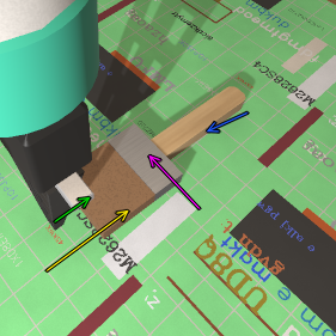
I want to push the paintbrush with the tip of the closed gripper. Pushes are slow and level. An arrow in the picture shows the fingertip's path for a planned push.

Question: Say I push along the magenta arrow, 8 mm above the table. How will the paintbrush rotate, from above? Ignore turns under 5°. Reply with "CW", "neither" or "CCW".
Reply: neither
